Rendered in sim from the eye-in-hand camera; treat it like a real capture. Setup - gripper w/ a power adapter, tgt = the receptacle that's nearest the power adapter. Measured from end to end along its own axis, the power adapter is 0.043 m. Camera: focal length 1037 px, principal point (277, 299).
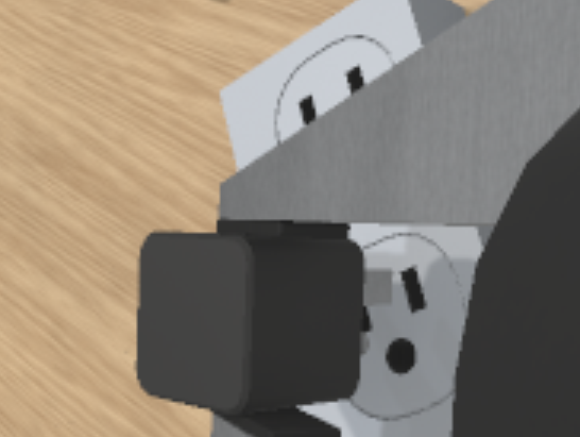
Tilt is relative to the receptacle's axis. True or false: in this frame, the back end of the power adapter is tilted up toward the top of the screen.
False
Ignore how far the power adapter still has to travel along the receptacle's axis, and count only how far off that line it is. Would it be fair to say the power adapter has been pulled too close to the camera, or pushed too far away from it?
pushed
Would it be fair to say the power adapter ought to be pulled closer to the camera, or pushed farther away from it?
pulled
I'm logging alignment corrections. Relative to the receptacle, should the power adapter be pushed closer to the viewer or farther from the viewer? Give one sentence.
It should be pushed closer to the viewer.
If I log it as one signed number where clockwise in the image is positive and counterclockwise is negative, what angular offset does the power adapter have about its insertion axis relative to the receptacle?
25°
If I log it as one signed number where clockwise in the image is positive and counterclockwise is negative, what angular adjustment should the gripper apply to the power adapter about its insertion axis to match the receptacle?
-25°
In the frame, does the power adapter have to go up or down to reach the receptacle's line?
It has to go down in the frame.
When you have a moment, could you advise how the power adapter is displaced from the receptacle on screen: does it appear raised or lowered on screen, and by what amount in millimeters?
Raised, 2.1 mm
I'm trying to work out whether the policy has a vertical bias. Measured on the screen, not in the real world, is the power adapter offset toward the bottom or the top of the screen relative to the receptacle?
Top
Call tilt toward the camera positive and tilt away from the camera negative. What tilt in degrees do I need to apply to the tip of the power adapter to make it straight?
-5°
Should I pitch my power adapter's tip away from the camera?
Yes.
